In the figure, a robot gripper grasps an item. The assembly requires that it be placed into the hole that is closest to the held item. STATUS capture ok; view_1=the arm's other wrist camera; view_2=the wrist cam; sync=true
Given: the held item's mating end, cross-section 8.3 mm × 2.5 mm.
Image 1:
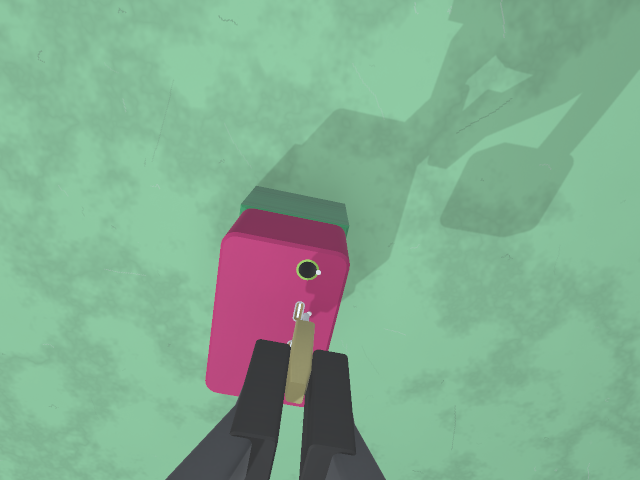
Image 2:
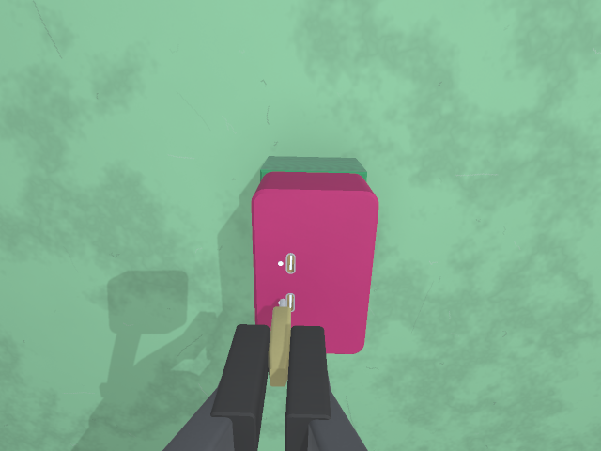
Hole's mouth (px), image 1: (298, 311)
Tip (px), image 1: (304, 321)
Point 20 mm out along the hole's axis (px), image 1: (294, 343)
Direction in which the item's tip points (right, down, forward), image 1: [0.03, -0.34, 0.94]
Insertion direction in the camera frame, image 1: [0.01, -0.36, 0.93]
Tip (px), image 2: (282, 306)
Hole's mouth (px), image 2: (290, 302)
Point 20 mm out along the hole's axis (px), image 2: (288, 333)
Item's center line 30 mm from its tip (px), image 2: (279, 360)
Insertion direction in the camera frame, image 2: [0.01, -0.36, 0.93]
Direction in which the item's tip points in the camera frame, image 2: [-0.01, -0.37, 0.93]
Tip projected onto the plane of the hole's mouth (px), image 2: (283, 300)
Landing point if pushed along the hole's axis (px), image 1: (305, 315)
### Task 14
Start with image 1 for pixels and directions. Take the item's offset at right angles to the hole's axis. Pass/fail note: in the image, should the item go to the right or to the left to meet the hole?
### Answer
To the left
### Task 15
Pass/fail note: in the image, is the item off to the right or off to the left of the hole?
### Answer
Off to the right
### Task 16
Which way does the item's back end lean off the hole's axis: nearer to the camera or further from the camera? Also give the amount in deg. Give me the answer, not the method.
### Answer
Nearer, 0.9°
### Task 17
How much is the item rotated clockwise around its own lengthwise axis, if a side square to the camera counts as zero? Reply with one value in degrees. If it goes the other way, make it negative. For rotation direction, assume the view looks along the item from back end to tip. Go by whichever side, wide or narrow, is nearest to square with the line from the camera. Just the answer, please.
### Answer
4.5
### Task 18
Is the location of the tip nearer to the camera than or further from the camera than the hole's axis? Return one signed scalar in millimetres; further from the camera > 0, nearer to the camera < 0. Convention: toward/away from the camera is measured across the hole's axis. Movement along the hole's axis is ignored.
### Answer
1
